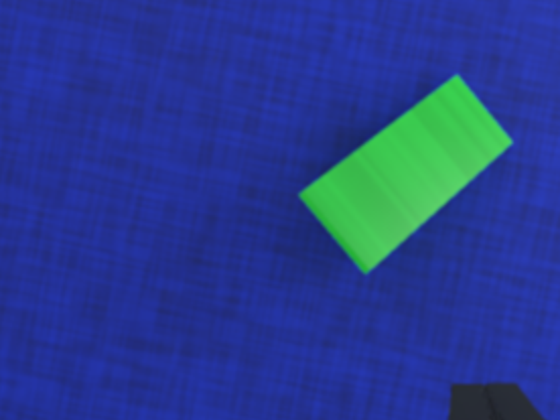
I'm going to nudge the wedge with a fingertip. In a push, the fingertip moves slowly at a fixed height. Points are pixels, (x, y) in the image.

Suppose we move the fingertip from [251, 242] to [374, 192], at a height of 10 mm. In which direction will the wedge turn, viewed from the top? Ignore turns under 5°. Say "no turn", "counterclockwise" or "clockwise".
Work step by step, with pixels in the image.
In the image, it goes mostly right.
The center of mass is at [392, 185].
The push's line passes through the center of mass.
Pushing right, through the center of mass, slides it with almost no turn.
Answer: no turn
